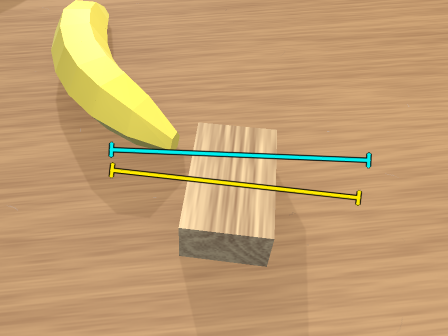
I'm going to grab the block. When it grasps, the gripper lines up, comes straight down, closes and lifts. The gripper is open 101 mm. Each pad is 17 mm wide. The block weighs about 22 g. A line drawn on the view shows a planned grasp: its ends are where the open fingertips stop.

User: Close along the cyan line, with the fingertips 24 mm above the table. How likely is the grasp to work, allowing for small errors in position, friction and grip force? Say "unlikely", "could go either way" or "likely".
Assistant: unlikely
